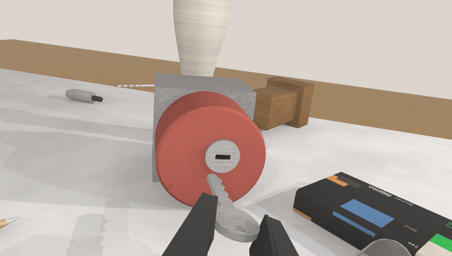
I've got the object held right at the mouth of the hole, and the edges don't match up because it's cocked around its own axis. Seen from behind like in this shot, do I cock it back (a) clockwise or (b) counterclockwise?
b

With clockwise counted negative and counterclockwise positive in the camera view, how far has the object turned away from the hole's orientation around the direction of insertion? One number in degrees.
-15°

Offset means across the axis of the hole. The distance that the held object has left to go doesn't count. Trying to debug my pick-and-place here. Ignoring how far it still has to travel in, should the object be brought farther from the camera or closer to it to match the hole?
Closer

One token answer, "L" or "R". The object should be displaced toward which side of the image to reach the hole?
R

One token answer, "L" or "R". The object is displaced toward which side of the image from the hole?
L

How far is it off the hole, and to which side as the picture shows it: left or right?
8.2 mm to the left

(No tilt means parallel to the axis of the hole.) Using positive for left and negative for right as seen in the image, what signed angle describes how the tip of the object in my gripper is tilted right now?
2°

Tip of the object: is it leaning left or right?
Left.
